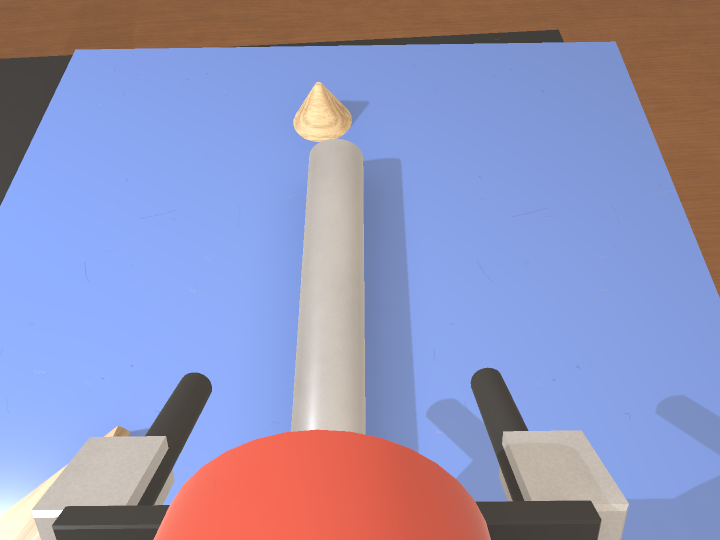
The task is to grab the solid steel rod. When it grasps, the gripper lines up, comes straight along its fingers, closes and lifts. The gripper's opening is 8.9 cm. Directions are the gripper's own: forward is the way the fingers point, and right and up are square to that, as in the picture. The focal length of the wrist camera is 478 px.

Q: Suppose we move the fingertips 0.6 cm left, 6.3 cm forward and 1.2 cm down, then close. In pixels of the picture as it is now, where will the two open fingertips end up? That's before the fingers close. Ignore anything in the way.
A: (242, 331) and (428, 328)

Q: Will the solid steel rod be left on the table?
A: Yes
